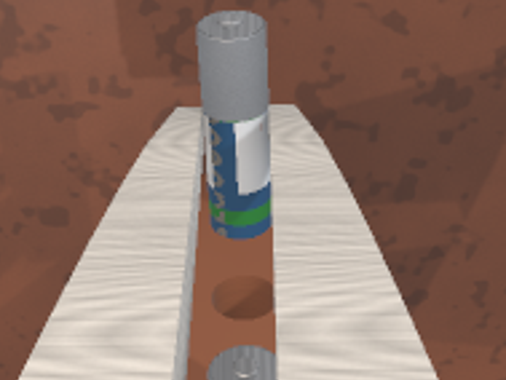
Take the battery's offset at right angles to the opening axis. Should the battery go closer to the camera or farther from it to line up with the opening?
Closer
